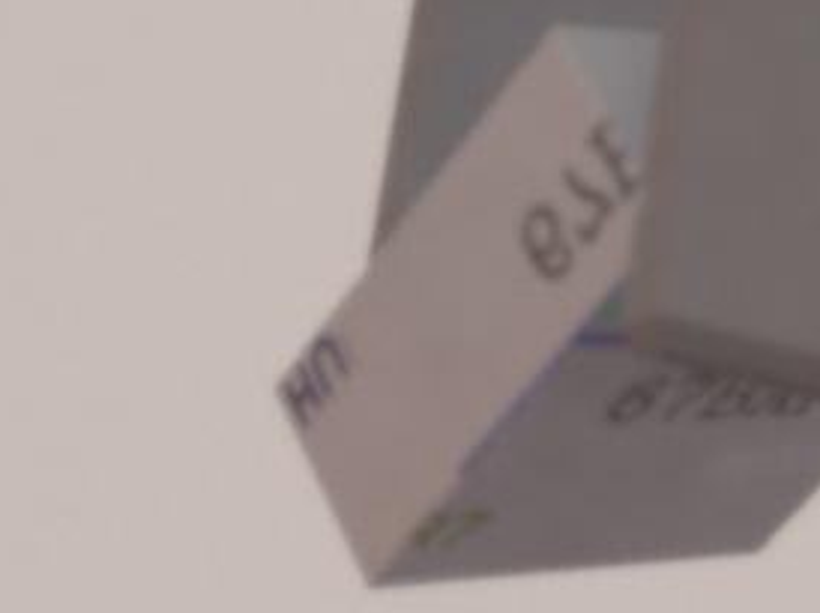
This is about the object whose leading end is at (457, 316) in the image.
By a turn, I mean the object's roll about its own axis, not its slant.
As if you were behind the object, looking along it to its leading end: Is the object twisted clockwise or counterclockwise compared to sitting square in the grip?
clockwise
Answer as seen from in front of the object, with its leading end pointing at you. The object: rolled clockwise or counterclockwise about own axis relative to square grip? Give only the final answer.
counterclockwise
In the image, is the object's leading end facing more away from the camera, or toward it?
toward
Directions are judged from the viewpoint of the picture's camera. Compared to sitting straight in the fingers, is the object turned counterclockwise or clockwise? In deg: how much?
counterclockwise, 28°
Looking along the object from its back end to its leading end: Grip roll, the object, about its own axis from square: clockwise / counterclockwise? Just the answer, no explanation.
clockwise
